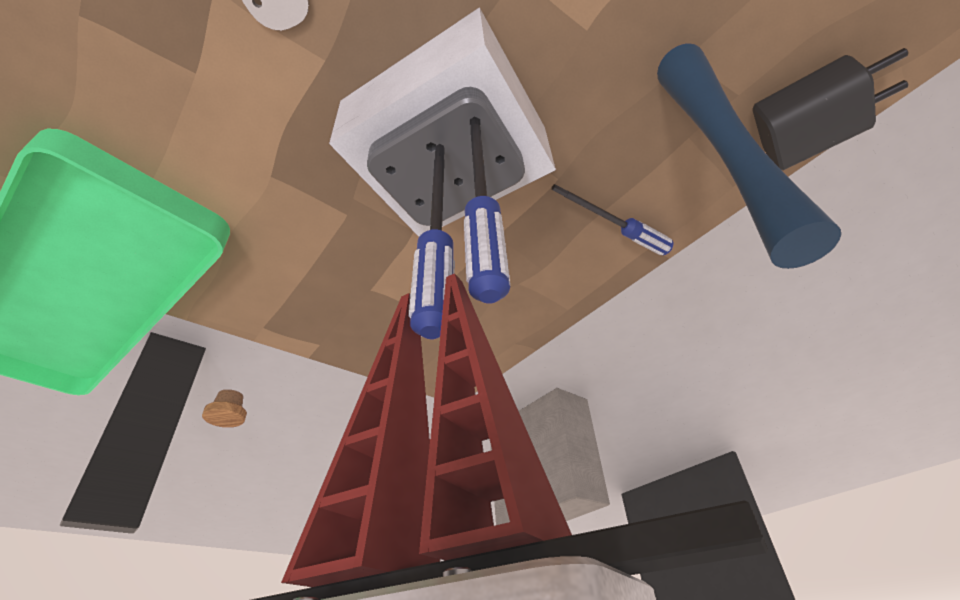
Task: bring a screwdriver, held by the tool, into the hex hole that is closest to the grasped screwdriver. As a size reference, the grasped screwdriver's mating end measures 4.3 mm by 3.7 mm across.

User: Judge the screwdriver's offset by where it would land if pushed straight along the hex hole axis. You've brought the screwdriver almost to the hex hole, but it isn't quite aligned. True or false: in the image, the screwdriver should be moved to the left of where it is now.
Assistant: True
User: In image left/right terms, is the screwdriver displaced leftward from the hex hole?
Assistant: No
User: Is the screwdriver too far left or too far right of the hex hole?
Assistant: right
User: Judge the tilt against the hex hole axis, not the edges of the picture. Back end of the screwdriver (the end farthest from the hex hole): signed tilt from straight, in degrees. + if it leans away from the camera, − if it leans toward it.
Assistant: -2°
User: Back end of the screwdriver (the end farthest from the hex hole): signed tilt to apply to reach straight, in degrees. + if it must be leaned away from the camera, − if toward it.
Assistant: 2°
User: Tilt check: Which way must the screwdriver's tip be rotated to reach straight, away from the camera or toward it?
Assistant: The tip must be rotated 2° toward the camera.
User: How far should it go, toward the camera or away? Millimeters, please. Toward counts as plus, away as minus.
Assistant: -2.0 mm
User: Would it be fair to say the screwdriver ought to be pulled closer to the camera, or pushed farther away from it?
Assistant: pushed
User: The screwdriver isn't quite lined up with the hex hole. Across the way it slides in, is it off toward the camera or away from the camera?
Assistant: toward
